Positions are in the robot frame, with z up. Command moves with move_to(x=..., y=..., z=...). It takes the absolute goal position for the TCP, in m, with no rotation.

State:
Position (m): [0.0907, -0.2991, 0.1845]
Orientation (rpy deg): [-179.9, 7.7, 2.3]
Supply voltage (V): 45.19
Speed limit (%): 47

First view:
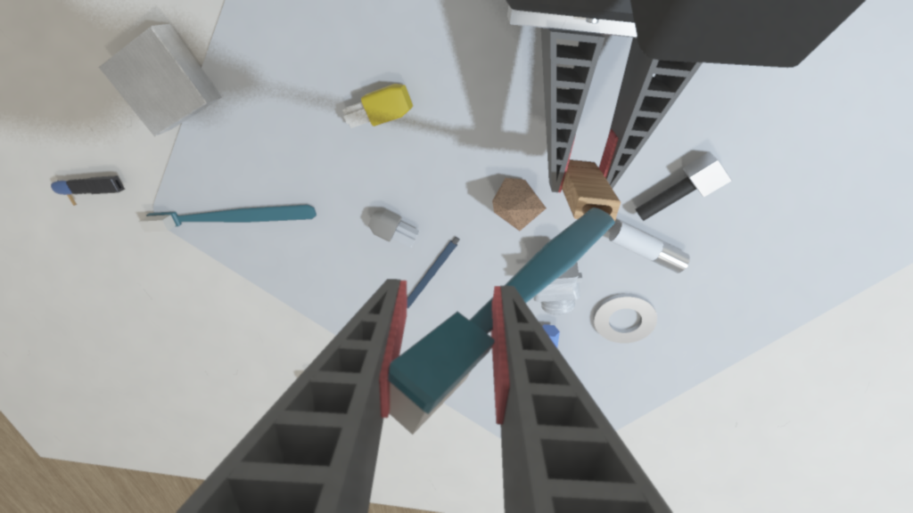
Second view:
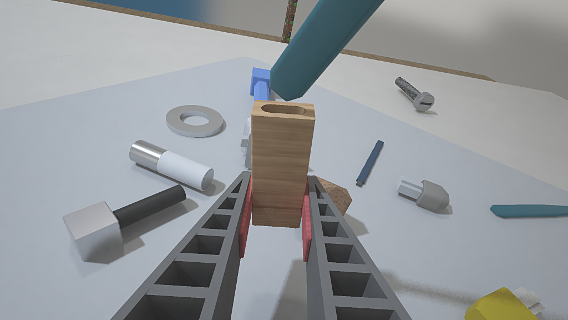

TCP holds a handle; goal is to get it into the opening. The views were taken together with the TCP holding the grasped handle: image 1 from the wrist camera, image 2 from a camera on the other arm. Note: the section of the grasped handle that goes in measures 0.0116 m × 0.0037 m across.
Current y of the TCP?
-0.2991 m
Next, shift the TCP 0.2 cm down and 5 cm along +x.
move_to(x=0.1407, y=-0.2991, z=0.1825)
